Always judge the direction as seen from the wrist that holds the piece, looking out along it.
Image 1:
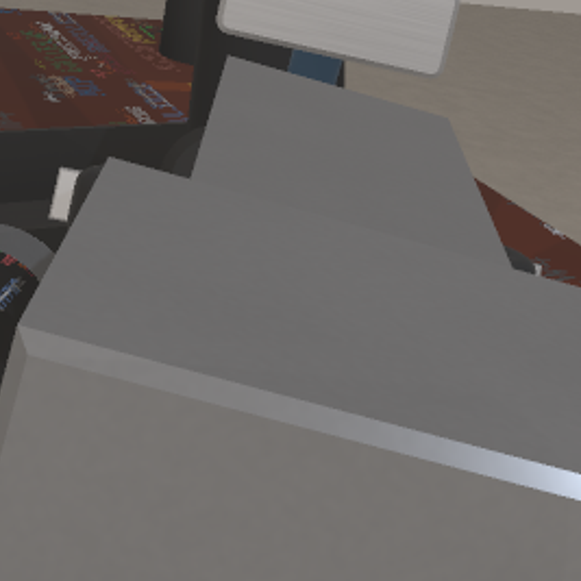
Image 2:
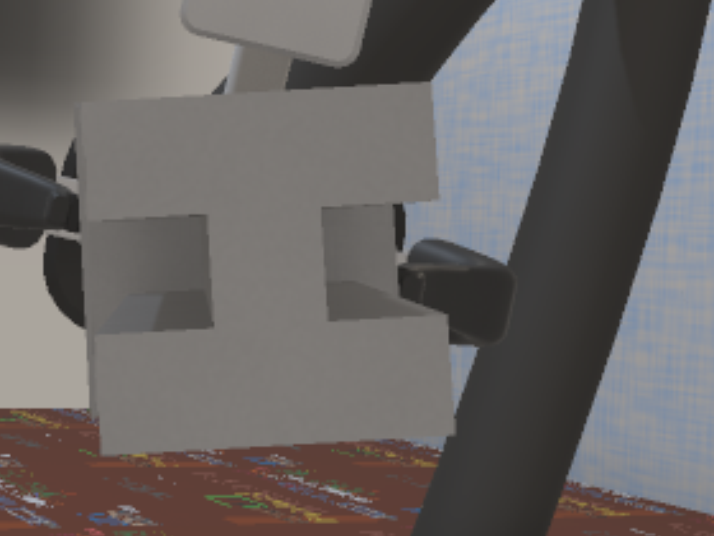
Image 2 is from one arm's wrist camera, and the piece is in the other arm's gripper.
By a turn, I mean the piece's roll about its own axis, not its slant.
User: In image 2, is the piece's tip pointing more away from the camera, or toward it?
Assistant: toward

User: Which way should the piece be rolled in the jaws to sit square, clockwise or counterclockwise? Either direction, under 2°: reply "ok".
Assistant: counterclockwise
